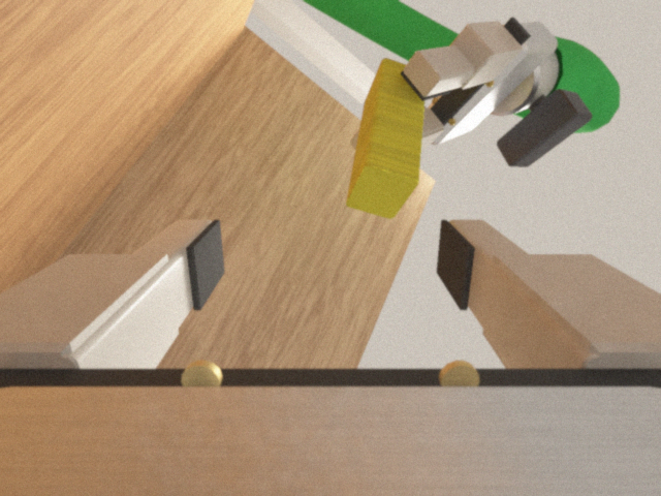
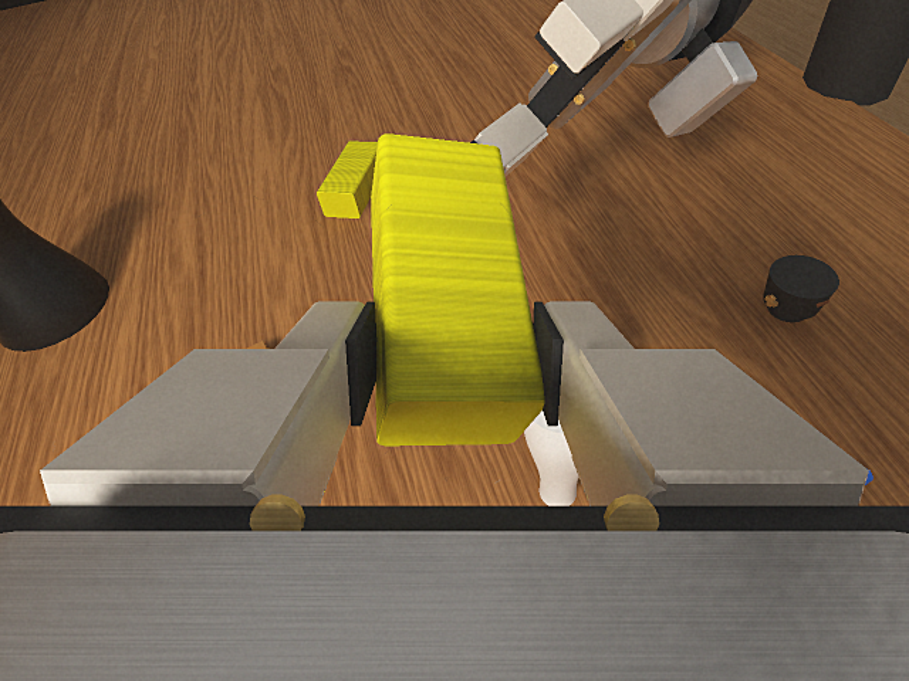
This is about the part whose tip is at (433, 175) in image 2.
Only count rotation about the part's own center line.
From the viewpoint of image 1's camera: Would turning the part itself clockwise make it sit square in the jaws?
yes
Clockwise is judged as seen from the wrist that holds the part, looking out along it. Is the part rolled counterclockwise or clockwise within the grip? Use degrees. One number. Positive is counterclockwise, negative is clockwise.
-12.3
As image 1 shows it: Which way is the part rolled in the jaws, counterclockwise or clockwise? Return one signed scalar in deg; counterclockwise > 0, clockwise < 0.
+12.3
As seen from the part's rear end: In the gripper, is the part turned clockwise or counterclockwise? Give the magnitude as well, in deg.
12.3° clockwise
